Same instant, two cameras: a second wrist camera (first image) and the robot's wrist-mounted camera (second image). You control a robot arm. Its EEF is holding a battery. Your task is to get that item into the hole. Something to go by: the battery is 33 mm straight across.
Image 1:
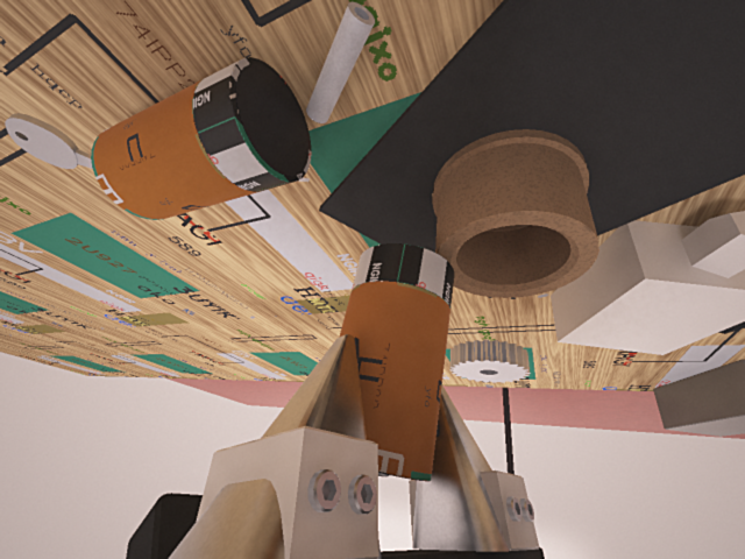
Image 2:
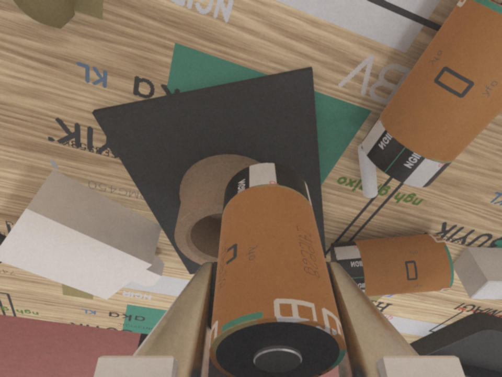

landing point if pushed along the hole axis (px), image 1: [406, 265]
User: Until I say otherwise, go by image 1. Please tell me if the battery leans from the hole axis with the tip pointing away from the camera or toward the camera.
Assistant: toward
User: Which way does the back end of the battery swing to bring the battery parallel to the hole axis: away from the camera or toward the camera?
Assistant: toward
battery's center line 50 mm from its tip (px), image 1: [377, 422]
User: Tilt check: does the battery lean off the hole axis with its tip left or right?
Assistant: right
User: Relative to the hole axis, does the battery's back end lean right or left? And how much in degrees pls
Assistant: left, 5 degrees
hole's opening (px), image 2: [227, 241]
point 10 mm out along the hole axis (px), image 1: [513, 290]
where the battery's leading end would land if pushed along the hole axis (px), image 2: [266, 194]
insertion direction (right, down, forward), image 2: [-0.01, -0.68, 0.73]
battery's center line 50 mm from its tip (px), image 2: [274, 314]
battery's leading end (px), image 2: [266, 197]
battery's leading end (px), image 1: [406, 269]
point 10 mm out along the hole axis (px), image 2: [226, 259]
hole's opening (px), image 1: [510, 263]
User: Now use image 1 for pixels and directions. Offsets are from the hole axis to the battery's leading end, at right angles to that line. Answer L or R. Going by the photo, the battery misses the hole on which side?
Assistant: L
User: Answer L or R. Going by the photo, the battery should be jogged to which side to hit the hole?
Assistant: R
